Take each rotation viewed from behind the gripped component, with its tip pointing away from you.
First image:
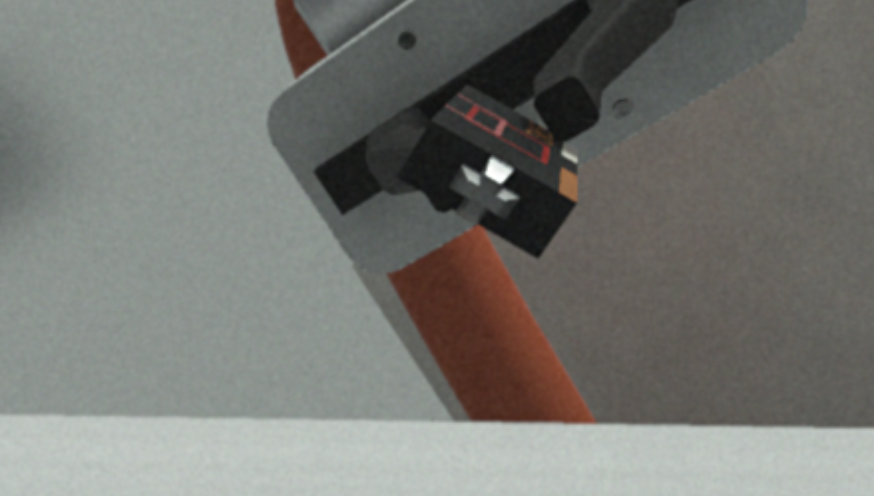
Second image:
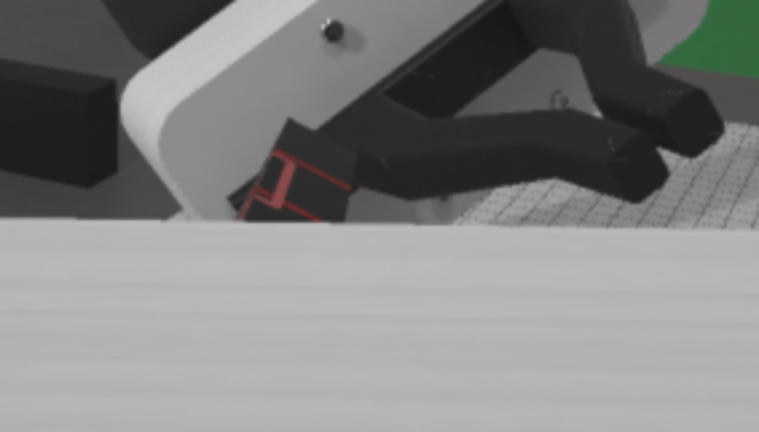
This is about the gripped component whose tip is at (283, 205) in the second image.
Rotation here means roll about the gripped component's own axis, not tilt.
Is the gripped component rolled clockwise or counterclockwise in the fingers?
clockwise
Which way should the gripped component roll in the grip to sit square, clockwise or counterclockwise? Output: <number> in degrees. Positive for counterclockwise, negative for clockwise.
27.6
